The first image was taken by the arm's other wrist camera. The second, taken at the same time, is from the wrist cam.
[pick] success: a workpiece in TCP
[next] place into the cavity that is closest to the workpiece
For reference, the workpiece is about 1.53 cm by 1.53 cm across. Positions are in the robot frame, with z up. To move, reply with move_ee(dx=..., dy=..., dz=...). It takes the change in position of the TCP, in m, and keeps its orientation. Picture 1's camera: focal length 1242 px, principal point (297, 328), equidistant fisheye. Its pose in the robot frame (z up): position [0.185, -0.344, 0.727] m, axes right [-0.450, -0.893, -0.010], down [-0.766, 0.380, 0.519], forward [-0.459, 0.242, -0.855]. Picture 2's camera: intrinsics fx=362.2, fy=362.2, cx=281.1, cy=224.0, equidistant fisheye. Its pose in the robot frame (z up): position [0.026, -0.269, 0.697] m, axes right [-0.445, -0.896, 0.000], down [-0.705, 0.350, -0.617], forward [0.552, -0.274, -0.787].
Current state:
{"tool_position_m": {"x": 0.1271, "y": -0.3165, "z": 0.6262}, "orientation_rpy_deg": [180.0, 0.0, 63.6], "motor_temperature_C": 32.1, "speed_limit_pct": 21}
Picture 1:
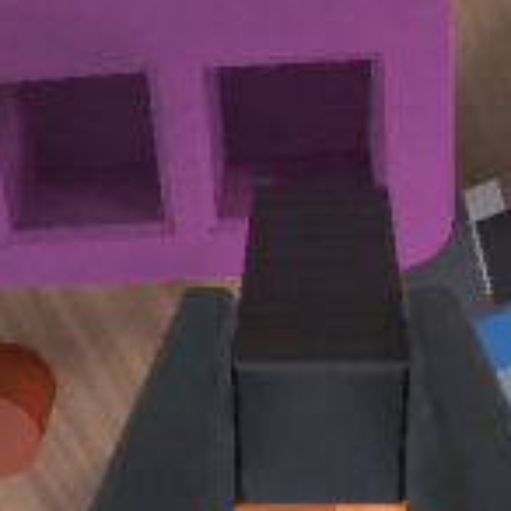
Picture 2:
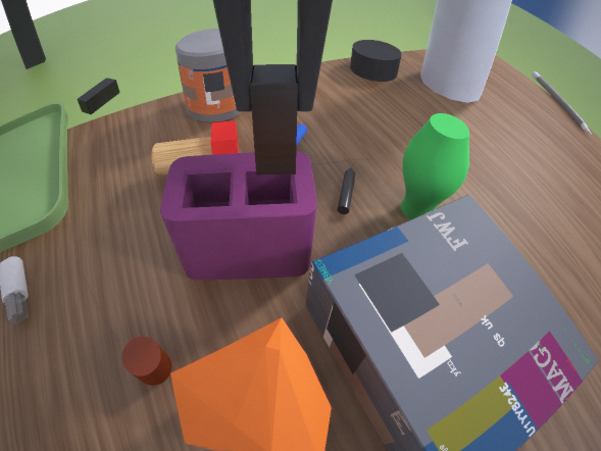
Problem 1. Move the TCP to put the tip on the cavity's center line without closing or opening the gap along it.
move_ee(dx=0.0062, dy=0.0010, dz=0.0000)
